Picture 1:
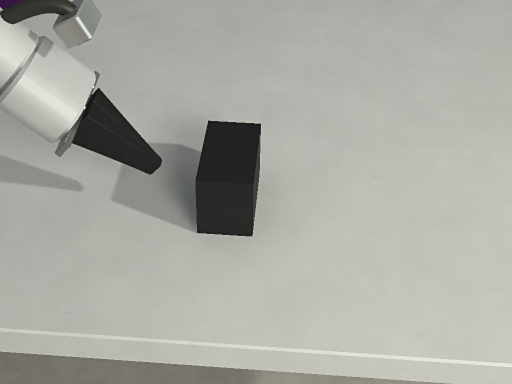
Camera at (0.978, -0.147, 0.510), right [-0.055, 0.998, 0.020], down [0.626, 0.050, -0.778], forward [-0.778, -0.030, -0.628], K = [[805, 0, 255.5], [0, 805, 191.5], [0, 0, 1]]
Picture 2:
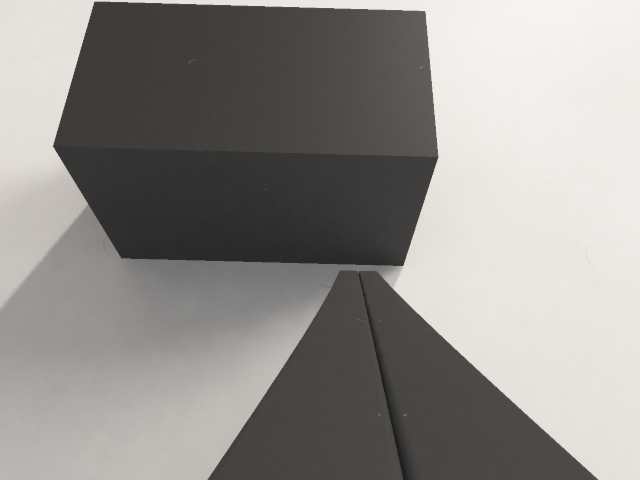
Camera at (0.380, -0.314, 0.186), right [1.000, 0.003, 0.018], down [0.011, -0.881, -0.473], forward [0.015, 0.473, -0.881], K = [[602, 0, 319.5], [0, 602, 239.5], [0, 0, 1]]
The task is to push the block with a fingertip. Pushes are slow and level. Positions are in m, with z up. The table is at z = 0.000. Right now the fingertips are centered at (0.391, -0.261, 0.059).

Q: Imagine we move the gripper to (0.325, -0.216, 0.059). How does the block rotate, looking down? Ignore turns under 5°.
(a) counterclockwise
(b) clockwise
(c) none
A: b

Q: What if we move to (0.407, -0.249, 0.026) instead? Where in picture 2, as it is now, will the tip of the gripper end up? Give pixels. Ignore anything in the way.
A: (402, 306)

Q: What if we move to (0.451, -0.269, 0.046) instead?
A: (604, 352)

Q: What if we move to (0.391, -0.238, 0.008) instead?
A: (343, 293)

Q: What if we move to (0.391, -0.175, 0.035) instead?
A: (344, 88)
